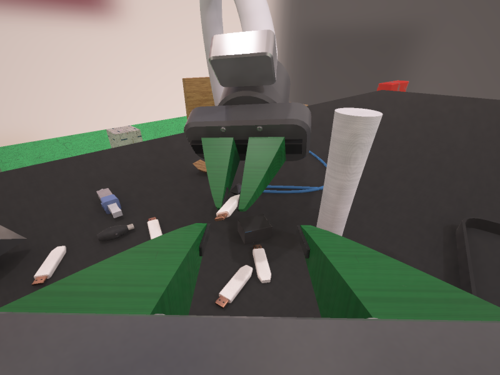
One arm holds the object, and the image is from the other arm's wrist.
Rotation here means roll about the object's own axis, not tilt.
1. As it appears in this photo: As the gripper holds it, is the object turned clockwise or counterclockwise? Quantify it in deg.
Counterclockwise, 17°
